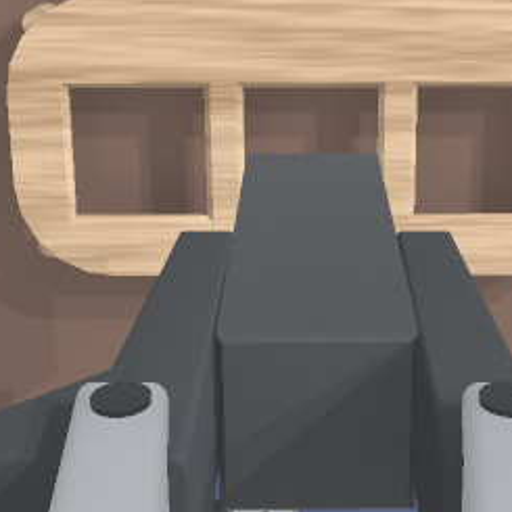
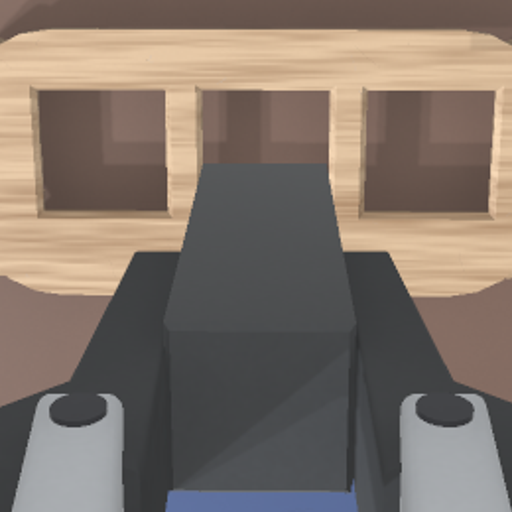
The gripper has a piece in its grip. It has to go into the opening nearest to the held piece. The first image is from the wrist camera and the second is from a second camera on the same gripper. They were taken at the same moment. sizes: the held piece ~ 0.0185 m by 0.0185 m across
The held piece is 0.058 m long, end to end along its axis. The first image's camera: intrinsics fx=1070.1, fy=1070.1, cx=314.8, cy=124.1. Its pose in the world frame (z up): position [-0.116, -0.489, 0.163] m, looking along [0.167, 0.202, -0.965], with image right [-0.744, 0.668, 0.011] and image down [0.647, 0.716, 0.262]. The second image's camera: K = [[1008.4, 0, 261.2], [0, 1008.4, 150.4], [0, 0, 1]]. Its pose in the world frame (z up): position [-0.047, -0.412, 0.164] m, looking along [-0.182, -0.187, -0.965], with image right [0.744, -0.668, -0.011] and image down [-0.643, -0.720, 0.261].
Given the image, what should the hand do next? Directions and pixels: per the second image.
It's lined up and straight, so slide it straight in.
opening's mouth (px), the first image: [310, 154]
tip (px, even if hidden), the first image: [312, 213]
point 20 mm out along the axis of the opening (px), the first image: [311, 190]
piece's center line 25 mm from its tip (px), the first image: [313, 284]
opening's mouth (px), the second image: [265, 153]
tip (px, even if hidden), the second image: [264, 220]
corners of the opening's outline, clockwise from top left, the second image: [201, 91], [330, 91], [328, 214], [203, 213]
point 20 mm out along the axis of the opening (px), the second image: [265, 185]
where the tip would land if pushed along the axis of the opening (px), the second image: [266, 160]
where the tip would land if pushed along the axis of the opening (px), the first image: [310, 146]

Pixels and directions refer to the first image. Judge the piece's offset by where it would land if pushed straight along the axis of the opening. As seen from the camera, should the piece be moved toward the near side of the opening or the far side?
far

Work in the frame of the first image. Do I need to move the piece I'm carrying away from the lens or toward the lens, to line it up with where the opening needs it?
I need to move it away from the lens.
